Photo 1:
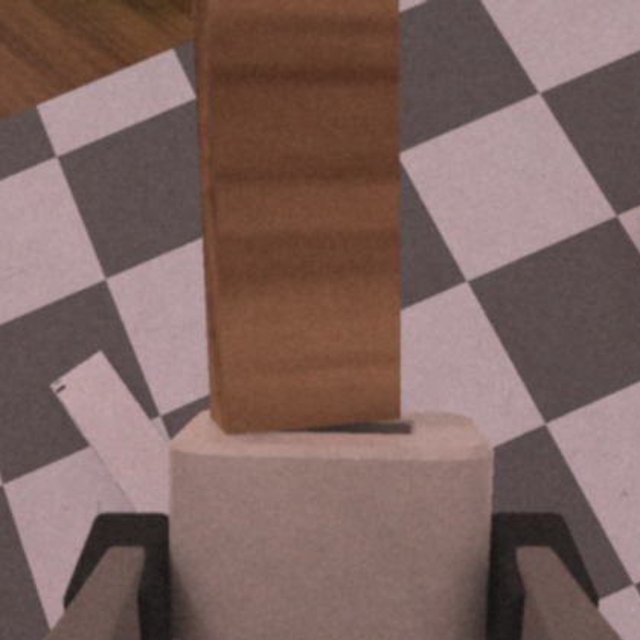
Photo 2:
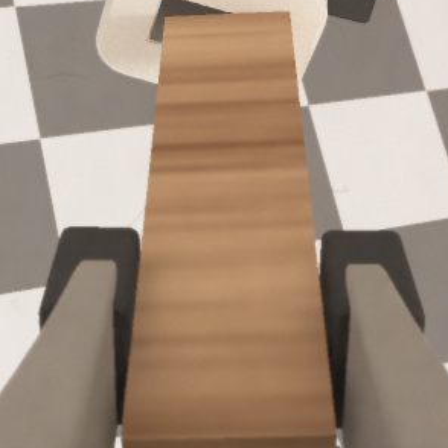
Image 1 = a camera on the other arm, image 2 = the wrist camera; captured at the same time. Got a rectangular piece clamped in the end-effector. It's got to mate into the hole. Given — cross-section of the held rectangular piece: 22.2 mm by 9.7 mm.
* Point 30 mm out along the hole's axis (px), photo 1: (325, 183)
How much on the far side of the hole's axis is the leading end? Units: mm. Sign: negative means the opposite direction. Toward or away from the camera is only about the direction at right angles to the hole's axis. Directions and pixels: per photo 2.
0
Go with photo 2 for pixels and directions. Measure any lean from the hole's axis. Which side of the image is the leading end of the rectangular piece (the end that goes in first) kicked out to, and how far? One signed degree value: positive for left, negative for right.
3°
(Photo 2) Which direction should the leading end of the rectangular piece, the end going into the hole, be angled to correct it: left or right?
right
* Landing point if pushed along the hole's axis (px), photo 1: (304, 425)
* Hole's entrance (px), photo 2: (215, 35)
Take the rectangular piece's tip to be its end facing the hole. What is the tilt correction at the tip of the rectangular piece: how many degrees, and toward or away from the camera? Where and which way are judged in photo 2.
3° toward the camera
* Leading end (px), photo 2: (228, 37)
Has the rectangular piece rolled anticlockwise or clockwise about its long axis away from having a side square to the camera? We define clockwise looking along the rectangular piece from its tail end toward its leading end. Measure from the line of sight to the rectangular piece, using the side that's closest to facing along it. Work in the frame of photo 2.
Anticlockwise
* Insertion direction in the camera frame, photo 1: [-0.01, 0.99, 0.16]
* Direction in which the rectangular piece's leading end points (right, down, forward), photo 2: [0.03, -0.55, 0.83]
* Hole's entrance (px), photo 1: (322, 425)
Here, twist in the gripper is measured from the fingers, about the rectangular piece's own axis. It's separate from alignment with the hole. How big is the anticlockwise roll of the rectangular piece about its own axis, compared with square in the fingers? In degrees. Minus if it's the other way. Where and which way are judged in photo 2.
+3
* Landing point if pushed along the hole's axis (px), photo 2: (228, 34)
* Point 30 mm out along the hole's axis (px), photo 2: (205, 134)
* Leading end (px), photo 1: (304, 418)
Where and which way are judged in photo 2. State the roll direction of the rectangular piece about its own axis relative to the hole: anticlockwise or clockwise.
Anticlockwise
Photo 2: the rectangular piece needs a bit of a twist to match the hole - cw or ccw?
cw
